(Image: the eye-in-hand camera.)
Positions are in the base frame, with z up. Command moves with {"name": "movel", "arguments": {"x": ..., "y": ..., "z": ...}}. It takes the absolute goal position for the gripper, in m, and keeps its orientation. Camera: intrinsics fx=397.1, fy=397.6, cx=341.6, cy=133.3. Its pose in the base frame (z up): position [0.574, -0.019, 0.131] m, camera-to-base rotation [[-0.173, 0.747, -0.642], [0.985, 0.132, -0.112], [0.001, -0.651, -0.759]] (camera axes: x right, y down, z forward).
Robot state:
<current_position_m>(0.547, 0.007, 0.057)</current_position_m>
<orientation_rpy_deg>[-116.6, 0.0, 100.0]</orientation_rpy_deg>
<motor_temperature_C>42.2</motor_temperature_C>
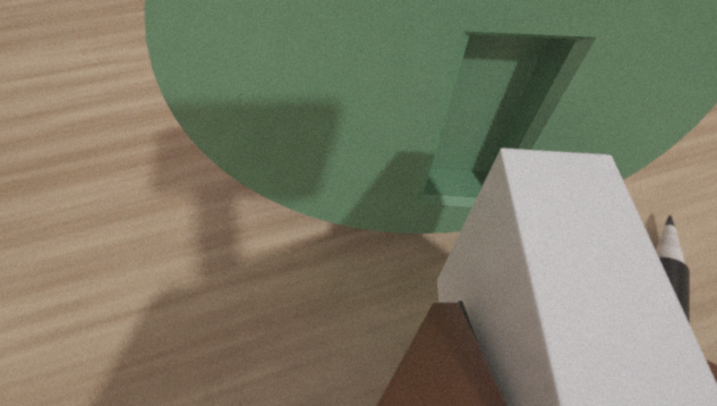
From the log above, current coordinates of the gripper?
(0.547, 0.007, 0.057)
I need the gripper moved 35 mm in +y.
{"name": "movel", "arguments": {"x": 0.547, "y": 0.042, "z": 0.057}}
